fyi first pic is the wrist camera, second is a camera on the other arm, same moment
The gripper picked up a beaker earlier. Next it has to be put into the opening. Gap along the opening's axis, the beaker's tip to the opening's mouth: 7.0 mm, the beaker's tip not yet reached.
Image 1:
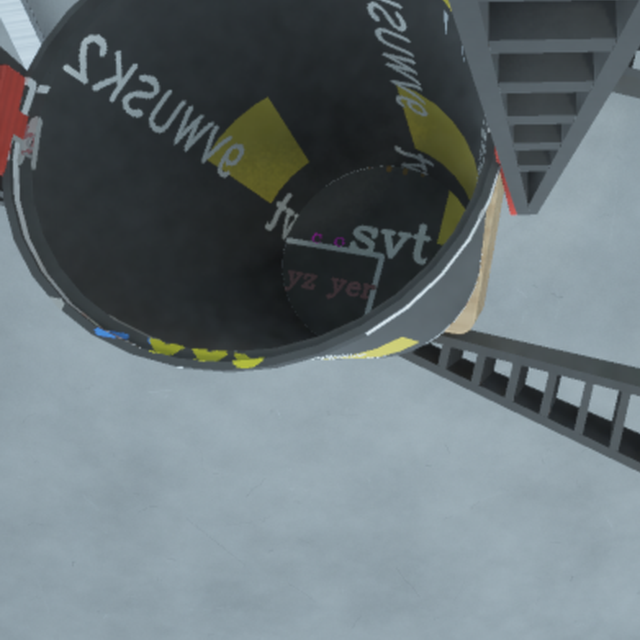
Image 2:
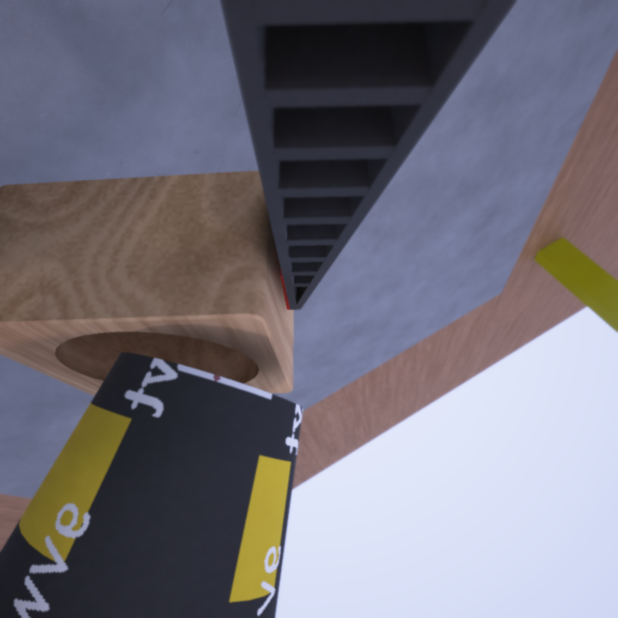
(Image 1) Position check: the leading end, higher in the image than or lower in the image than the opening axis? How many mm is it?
Lower, 18 mm
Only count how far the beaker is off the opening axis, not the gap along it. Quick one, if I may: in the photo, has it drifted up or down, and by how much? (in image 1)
Down, 18 mm
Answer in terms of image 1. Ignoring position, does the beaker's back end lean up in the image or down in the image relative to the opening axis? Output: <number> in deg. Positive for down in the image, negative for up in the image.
-17
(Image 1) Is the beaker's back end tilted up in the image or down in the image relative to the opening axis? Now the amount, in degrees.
Up, 17°
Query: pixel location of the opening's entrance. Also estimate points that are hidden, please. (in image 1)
(360, 175)
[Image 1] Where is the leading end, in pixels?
(380, 257)
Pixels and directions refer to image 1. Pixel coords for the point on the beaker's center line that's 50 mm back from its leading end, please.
(306, 174)
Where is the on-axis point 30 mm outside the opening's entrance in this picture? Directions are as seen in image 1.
(326, 164)
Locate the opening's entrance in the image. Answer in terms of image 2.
(163, 367)
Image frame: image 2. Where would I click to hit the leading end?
(214, 383)
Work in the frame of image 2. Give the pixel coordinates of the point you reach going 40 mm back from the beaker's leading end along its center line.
(150, 569)
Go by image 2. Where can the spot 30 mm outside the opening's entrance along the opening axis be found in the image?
(145, 490)
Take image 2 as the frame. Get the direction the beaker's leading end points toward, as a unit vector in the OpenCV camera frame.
[0.27, -0.92, 0.29]
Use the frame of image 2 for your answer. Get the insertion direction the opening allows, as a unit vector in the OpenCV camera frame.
[0.00, -0.90, 0.43]
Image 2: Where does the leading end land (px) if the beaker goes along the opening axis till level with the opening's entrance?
(217, 354)
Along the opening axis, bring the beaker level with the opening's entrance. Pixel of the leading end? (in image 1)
(386, 255)
